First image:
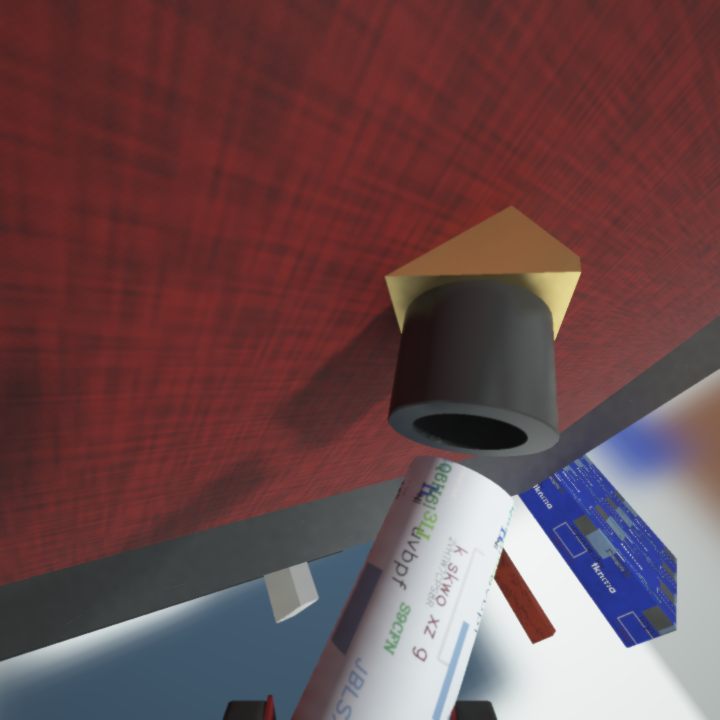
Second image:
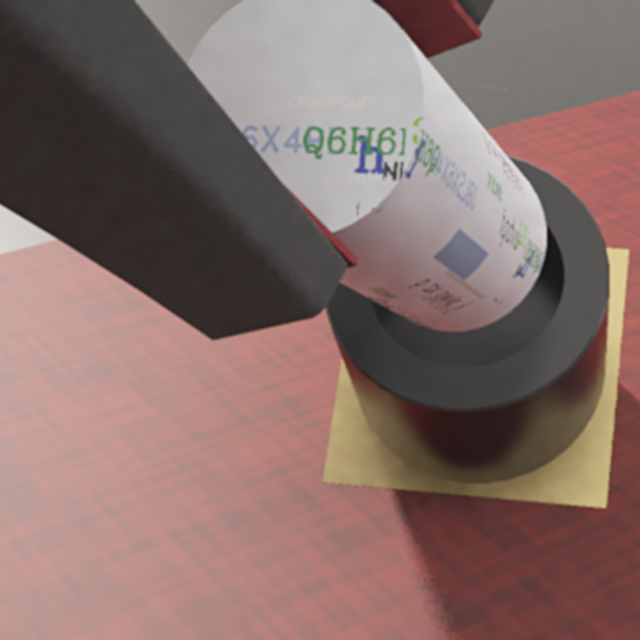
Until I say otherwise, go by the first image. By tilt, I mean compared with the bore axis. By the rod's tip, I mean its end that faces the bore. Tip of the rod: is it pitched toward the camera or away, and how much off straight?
Away, 8°
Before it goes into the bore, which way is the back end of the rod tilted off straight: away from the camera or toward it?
The back end is tilted 8° toward the camera.
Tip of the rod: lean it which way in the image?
Left
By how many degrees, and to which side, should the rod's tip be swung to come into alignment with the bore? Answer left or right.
16 degrees, left
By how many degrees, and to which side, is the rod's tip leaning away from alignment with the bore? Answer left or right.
16 degrees, right
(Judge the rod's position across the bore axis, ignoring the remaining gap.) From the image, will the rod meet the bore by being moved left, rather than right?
No
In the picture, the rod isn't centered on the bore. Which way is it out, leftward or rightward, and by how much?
Leftward, 1 mm
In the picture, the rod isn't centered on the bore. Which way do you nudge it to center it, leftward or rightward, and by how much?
Rightward, 1 mm
